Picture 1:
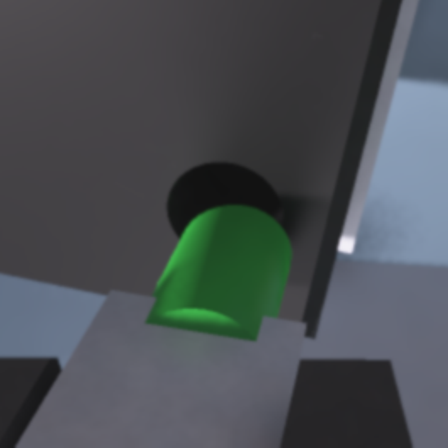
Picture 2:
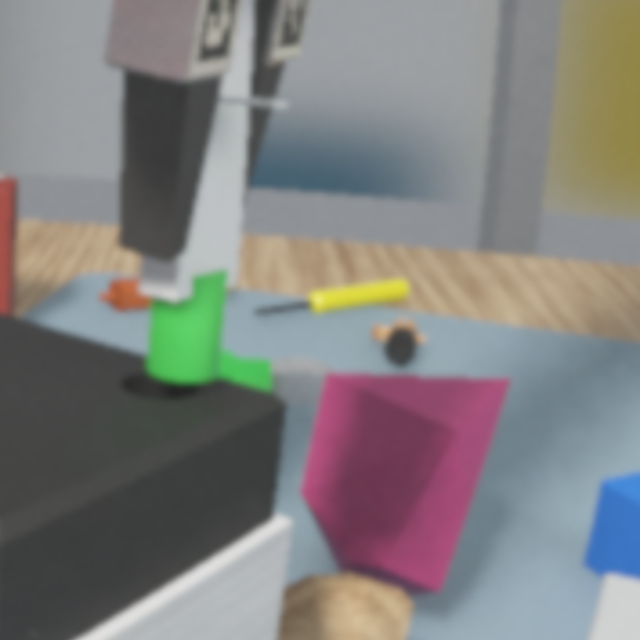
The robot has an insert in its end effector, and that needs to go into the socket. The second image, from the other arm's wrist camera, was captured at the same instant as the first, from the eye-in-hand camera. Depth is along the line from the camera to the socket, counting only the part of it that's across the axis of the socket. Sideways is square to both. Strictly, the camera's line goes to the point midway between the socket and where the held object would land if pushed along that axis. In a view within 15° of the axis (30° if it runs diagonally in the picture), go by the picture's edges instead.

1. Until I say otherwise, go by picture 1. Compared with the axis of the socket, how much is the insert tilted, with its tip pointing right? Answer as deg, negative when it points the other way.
-3

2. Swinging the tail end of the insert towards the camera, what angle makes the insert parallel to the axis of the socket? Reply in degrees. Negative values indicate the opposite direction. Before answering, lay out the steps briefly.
If it were straight, the insert would be seen about 39° from end-on
It's seen about 36° from end-on
Its tail end leans 39 - 36 = 3° closer to the camera, so its tip points farther from the camera
Final answer: -3

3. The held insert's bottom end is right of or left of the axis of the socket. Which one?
Right

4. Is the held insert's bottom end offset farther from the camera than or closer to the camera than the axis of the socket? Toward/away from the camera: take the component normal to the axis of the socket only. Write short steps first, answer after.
Picture 1: tip at (237, 250), socket at (225, 213)
Picture 2: tip at (183, 372), socket at (160, 385)
Let g be the gap along the axis, d the offset away from picture 1's camera, and s the offset to the right in picture 1
s ≈ 2.7 mm
In picture 1 it looks 2.7 mm out along the axis: 0.6 g + 0.8 d - 0.02 s = 2.7
In picture 2 it looks 2.3 mm out along the axis: 0.94 g - 0.25 d + 0.23 s = 2.3
Solving: g = 2.3 mm, d = 1.8 mm
Final answer: Farther
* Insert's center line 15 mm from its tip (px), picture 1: (195, 361)
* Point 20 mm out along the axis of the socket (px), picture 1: (146, 362)
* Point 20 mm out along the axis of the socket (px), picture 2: (168, 253)
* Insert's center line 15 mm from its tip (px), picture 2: (190, 271)
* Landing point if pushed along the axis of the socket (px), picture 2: (181, 386)
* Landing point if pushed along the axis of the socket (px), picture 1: (243, 237)
